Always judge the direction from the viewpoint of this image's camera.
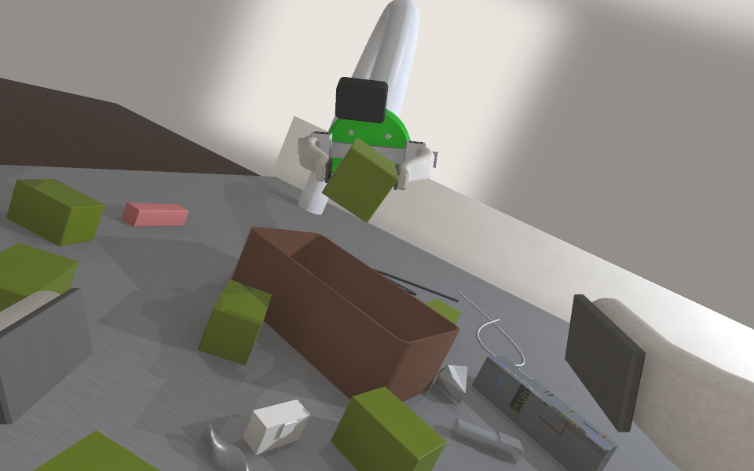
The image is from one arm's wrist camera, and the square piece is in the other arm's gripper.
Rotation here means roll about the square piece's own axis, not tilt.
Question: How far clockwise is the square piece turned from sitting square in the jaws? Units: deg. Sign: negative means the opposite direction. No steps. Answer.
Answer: 29

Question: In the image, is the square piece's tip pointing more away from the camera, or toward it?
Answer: toward

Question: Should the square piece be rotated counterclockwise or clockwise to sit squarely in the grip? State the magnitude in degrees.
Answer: 29° counterclockwise
